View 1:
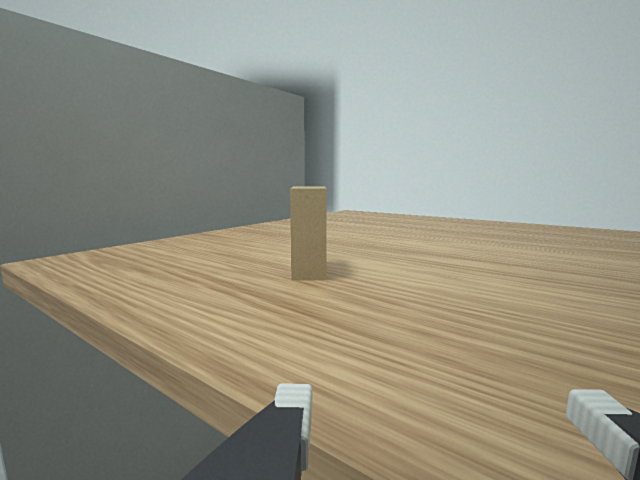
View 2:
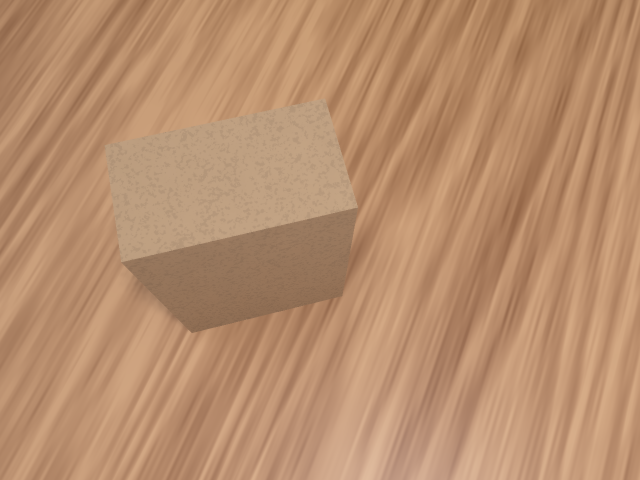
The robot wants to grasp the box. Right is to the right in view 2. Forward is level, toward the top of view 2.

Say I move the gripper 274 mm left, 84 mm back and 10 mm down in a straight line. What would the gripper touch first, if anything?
The box
